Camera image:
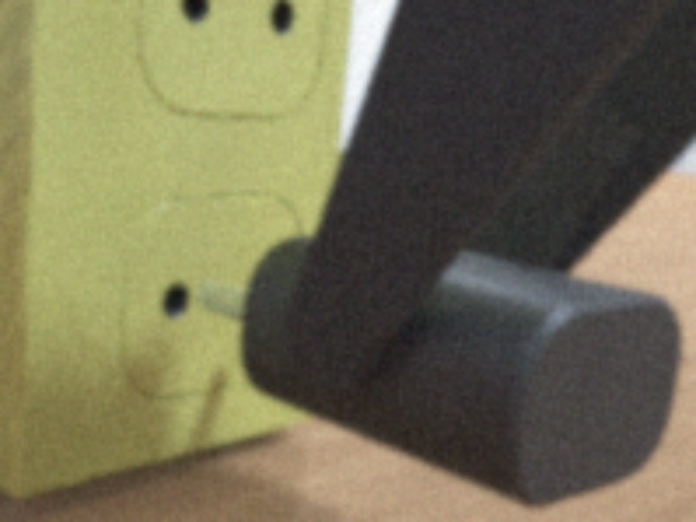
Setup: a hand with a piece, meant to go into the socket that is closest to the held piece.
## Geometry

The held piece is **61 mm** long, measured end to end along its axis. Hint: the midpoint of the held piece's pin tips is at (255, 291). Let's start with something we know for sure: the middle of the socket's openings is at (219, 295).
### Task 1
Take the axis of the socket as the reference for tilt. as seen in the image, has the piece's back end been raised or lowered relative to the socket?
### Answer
it's been lowered.
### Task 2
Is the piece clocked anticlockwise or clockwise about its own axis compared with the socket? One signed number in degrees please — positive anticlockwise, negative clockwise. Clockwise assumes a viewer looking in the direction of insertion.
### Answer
-0.6
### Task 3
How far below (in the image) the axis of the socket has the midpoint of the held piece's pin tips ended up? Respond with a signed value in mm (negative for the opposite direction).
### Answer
-2.1
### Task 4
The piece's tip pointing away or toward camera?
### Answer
away
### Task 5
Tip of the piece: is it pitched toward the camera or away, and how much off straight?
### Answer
Away, 5.9°
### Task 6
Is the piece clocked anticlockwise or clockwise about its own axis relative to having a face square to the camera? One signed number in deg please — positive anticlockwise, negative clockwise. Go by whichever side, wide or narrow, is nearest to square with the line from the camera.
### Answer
16.1
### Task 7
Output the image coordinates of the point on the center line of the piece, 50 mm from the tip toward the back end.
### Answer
(525, 375)
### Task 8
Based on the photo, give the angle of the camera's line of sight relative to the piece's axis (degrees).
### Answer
42.3°
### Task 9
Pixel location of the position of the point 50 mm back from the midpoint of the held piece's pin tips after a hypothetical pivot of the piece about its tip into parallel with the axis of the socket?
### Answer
(549, 369)
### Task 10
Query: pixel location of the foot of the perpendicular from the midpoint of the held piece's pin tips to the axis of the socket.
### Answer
(260, 306)
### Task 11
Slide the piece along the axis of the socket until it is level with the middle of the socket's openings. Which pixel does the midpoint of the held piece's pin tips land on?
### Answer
(213, 280)
